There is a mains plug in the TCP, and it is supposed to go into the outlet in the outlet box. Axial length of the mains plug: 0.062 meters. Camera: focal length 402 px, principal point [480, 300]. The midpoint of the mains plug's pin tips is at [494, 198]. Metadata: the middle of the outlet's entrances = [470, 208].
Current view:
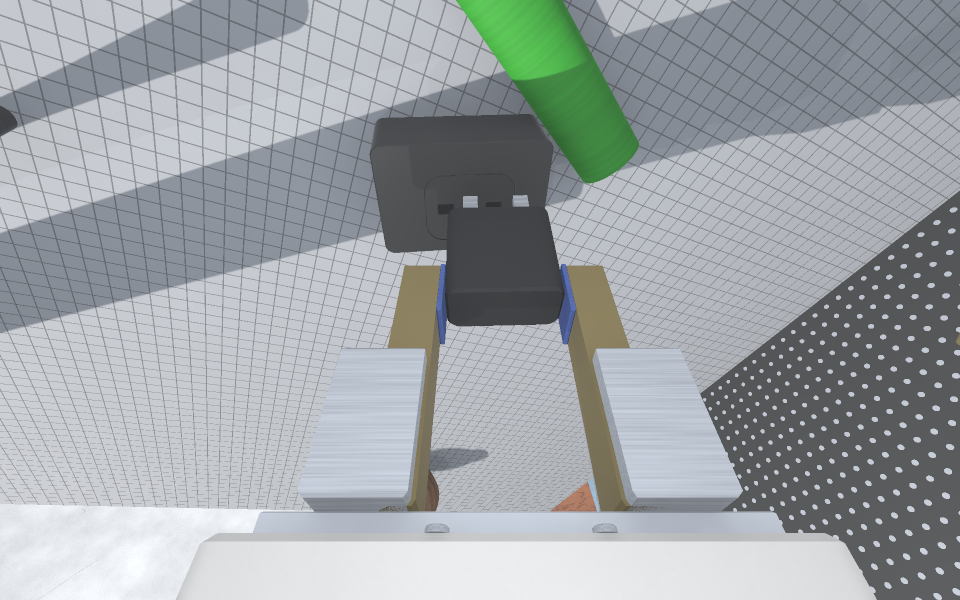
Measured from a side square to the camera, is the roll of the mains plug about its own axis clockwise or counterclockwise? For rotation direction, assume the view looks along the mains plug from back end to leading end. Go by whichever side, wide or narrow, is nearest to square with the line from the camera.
Clockwise
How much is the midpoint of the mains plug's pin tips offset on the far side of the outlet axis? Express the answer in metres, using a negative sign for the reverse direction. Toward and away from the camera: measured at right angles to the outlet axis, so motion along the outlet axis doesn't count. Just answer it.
-0.004
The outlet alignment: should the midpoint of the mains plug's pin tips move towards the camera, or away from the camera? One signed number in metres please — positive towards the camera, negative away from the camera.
-0.004
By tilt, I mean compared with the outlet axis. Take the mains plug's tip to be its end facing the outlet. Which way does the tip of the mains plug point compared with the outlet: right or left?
Right
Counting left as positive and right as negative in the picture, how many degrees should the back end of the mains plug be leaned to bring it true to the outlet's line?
-7°
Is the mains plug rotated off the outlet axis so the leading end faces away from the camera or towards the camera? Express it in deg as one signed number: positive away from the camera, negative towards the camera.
-6
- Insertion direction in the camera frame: [-0.13, -0.68, 0.72]
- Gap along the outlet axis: 0.004 m
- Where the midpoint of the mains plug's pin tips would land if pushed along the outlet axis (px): [493, 194]
